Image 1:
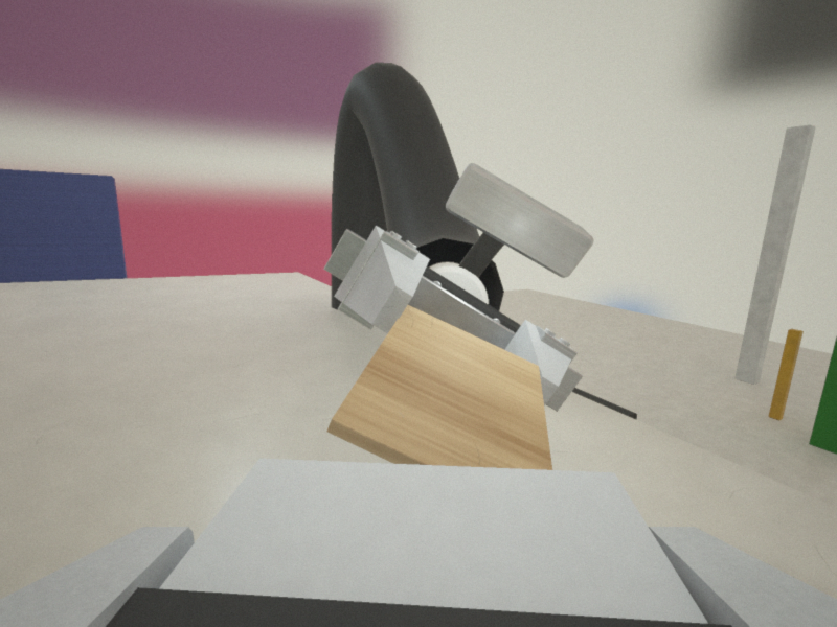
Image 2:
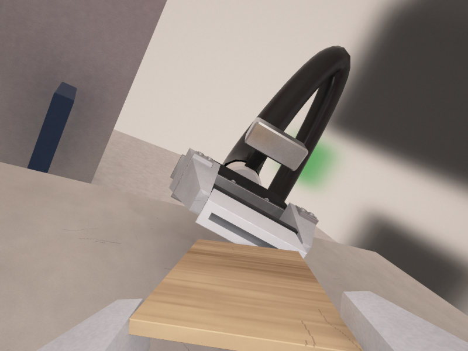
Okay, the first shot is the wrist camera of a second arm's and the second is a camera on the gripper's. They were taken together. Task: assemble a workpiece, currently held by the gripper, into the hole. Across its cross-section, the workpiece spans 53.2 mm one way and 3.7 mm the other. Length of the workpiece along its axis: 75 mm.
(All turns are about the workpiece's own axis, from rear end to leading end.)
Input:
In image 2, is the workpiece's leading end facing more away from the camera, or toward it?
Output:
Away

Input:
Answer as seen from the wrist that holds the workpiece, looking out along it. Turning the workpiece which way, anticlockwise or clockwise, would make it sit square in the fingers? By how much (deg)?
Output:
Anticlockwise, 8 degrees

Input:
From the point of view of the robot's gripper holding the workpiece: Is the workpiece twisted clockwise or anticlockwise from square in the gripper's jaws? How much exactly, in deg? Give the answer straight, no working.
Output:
Clockwise, 8 degrees
